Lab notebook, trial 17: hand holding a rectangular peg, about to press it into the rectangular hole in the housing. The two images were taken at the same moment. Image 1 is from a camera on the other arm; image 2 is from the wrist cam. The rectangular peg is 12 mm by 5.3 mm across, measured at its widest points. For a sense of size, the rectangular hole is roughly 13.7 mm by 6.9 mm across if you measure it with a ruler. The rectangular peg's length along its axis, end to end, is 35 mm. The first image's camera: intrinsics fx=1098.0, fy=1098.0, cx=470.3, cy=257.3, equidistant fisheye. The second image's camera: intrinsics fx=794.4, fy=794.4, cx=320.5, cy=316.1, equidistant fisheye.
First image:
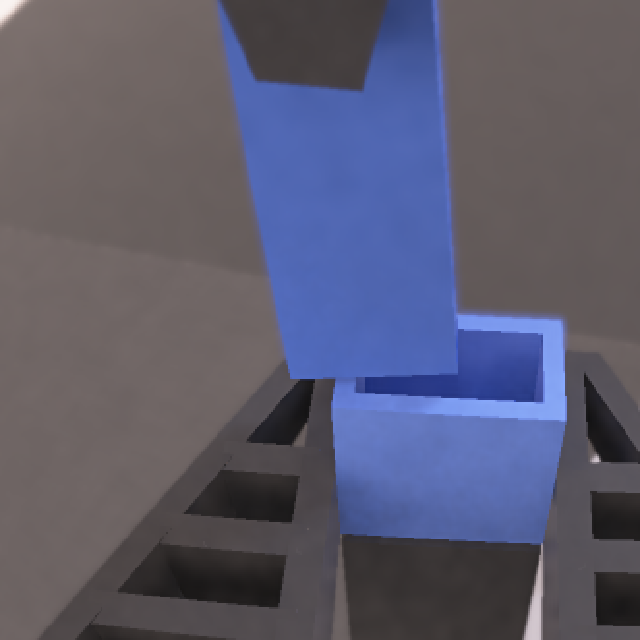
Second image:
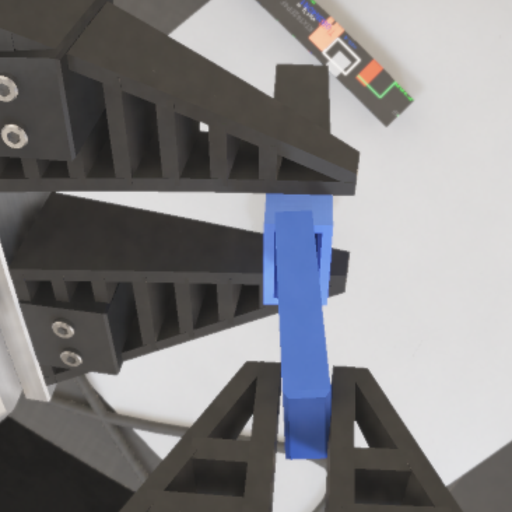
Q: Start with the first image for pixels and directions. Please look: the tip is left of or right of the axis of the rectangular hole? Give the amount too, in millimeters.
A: Left, 5.5 mm
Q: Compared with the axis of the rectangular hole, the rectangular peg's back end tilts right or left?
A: Left
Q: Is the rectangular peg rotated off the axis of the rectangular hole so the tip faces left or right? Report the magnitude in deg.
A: Right, 5.1 degrees
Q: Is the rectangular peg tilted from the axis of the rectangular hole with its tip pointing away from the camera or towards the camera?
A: Towards
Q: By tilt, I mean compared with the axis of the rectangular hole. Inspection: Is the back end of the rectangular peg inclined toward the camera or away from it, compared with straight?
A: The back end is inclined 3.6° away from the camera.
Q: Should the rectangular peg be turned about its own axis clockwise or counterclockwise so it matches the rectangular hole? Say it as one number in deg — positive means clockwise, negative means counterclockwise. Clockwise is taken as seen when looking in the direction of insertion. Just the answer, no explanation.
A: 2.4
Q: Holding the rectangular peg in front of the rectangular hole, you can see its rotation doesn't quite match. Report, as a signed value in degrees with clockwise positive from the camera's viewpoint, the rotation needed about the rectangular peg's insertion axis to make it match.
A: +2.4 degrees
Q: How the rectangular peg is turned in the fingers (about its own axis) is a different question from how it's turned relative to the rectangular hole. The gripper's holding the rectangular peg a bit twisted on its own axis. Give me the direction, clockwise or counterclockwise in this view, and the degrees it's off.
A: Counterclockwise, 2.9°
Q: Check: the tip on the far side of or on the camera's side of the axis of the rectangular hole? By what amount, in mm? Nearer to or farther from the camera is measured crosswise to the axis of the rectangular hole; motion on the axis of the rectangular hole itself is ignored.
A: Camera's side, 0.3 mm
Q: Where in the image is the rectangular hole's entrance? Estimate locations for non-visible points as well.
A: [451, 362]
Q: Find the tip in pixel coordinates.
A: [376, 357]
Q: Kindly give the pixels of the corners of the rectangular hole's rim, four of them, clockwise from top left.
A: [363, 323], [542, 333], [544, 403], [354, 392]
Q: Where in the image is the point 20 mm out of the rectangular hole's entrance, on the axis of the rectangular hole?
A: [463, 144]
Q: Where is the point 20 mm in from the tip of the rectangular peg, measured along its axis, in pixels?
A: [345, 124]
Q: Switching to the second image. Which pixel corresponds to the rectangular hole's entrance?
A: [297, 266]
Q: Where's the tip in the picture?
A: [293, 242]
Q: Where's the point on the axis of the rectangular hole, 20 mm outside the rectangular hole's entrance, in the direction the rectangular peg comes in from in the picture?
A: [294, 370]
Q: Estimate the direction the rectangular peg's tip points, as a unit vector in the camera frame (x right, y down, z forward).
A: [-0.07, -0.67, 0.74]
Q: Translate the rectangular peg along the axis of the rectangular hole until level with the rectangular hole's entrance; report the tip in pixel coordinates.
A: [293, 239]
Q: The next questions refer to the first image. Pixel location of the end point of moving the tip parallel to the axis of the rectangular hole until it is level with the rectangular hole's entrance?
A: [376, 364]
